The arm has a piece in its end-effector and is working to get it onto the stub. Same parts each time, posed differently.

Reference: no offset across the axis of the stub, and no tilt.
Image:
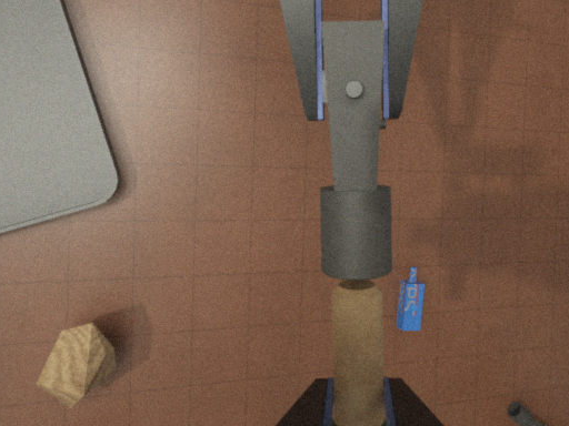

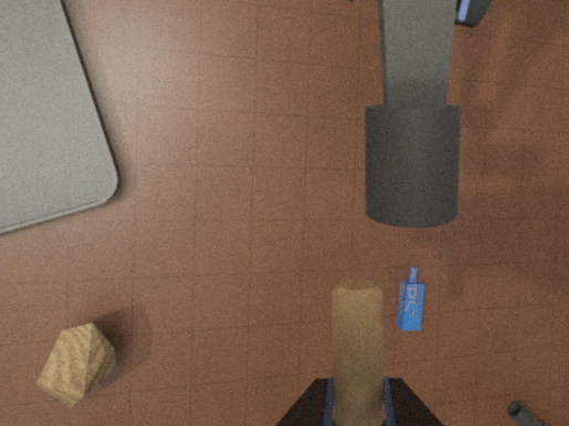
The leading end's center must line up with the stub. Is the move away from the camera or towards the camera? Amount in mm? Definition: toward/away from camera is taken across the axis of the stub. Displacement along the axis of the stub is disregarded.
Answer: Away, 22.2 mm
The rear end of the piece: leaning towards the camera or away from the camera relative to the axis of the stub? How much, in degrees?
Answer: Towards, 7°
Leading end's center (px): (410, 214)
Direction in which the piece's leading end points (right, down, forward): [0.01, 0.98, 0.19]

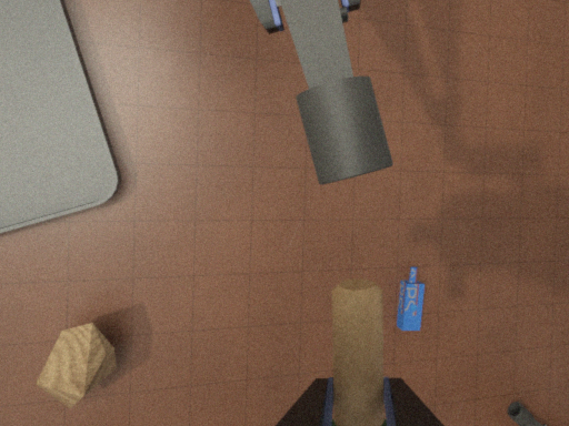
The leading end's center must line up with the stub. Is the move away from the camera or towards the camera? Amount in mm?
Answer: Away, 7.3 mm
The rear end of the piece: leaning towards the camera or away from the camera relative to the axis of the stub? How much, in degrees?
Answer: Away, 2°
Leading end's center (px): (356, 175)
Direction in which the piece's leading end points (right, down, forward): [0.26, 0.97, 0.01]
